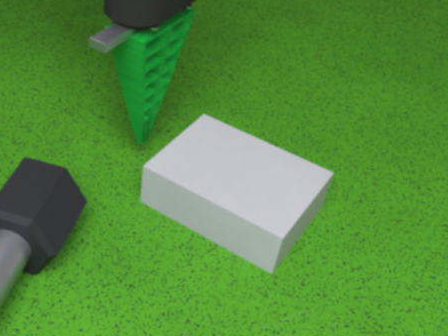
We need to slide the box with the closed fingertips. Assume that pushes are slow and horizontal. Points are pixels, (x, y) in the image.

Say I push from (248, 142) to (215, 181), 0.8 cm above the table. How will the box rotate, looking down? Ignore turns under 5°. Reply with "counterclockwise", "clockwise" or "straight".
counterclockwise
